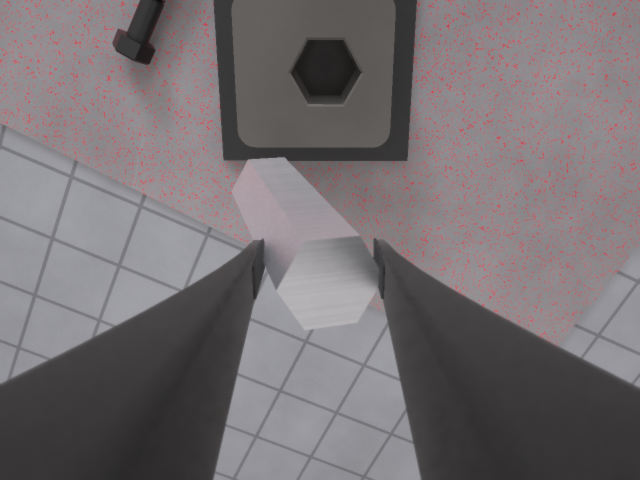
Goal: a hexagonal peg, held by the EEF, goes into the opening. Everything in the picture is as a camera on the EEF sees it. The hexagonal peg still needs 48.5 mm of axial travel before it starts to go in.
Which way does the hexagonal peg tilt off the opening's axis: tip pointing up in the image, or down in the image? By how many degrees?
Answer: 1.3 deg up

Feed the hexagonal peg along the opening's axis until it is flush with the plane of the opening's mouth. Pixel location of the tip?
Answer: (277, 163)

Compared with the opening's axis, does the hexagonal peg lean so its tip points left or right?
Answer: Left

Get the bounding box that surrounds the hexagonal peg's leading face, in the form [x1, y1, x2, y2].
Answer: [233, 157, 300, 219]

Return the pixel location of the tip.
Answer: (267, 188)

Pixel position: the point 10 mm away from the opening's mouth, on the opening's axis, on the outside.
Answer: (325, 74)

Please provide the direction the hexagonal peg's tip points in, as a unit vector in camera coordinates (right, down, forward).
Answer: [-0.27, -0.36, 0.89]

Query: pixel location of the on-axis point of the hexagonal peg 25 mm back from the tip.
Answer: (280, 207)

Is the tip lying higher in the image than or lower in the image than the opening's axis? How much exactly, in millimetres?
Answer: 42.8 mm lower

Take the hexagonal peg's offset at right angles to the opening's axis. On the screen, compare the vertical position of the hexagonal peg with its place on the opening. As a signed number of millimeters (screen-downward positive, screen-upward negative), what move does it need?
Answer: -42.8 mm

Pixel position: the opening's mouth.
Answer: (325, 72)

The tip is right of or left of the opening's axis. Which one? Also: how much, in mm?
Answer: 23.9 mm left

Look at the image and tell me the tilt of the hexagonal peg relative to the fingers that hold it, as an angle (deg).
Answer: 16.6

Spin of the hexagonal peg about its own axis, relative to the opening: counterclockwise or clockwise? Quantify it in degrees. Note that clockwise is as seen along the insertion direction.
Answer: 0.1 deg clockwise
